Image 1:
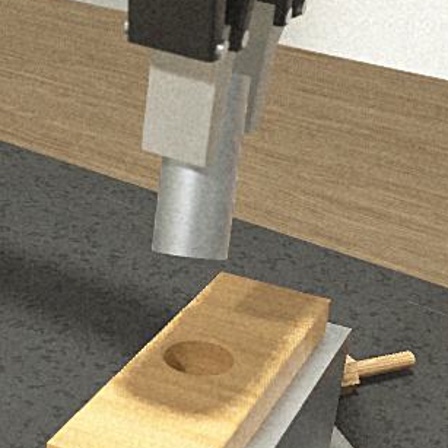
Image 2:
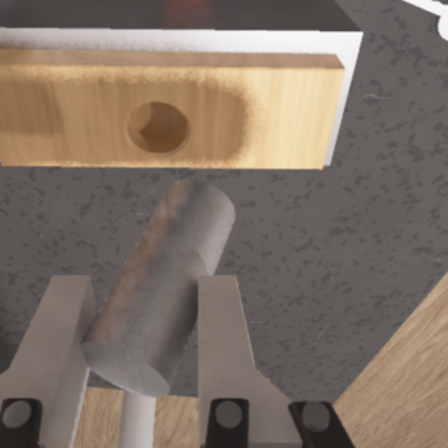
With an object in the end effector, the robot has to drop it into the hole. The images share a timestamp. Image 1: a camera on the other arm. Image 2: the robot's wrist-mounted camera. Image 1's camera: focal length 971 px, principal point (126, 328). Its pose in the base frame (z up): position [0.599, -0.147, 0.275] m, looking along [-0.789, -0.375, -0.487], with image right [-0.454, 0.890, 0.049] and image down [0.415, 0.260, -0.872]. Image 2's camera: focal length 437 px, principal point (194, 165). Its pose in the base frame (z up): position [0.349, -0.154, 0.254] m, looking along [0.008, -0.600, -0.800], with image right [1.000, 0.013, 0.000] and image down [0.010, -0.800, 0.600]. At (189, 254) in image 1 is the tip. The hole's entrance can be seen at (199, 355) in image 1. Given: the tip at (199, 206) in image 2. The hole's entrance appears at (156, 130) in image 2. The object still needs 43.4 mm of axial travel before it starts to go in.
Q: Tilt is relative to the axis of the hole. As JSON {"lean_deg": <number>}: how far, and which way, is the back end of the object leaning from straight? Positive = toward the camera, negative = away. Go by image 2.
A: {"lean_deg": -7}
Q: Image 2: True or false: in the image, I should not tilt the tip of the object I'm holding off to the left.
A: False
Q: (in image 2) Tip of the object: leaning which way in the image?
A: Right
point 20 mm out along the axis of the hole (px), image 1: (204, 302)
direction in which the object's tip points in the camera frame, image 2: [0.34, -0.64, 0.69]
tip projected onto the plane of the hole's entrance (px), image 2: (198, 131)
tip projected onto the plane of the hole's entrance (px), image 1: (178, 376)
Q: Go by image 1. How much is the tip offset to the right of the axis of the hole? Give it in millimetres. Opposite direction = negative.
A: -6.1
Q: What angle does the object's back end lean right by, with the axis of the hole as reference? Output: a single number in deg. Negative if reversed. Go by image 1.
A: 2
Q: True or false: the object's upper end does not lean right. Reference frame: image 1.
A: false
